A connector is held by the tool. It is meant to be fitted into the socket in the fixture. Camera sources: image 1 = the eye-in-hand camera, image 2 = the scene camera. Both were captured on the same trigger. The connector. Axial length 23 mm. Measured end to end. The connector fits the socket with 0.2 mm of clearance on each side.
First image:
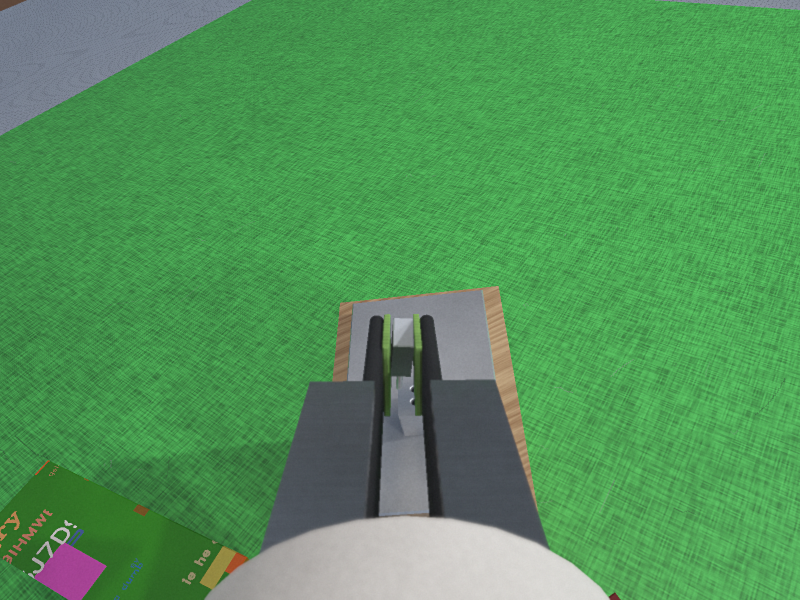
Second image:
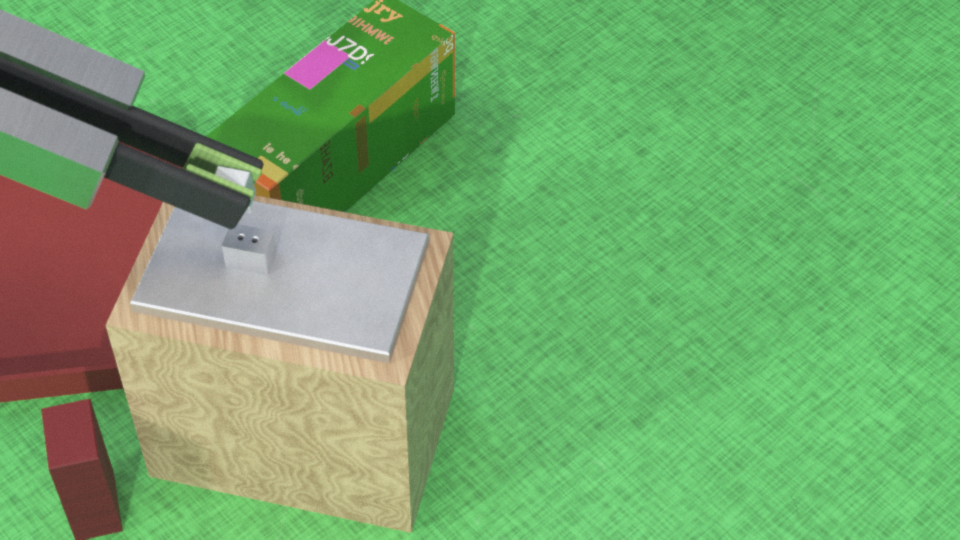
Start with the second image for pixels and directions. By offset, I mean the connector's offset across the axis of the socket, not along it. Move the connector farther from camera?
No
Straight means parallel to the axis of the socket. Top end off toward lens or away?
toward
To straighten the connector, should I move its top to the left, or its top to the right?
Top to the right
